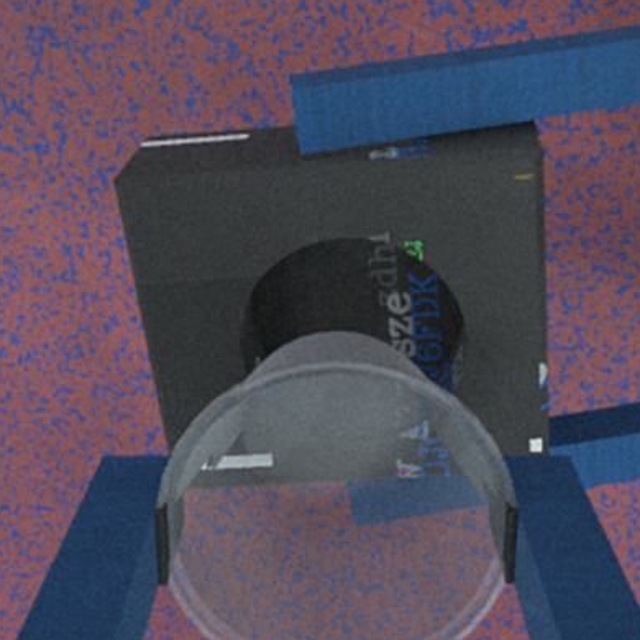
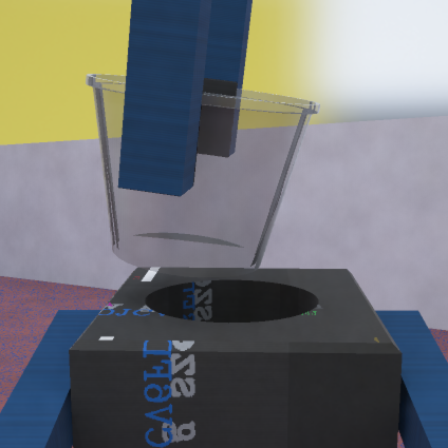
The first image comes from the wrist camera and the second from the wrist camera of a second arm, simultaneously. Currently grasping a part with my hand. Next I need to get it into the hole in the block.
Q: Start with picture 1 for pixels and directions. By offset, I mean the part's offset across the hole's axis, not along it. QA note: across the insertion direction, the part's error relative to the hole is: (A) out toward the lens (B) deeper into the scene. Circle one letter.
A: B
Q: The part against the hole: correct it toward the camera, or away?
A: toward the camera
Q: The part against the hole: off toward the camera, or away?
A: away
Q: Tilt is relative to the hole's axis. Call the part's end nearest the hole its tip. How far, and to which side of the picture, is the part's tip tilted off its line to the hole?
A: 3° to the left
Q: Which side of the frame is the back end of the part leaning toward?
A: Right
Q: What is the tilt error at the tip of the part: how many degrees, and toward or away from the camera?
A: 8° away from the camera
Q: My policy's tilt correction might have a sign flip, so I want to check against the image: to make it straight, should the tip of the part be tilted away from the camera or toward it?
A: The tip should be tilted toward the camera.
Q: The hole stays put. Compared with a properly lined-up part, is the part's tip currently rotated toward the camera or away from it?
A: The tip is rotated 8° away from the camera.
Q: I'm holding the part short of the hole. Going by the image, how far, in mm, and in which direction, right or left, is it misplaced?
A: 0.9 mm, left
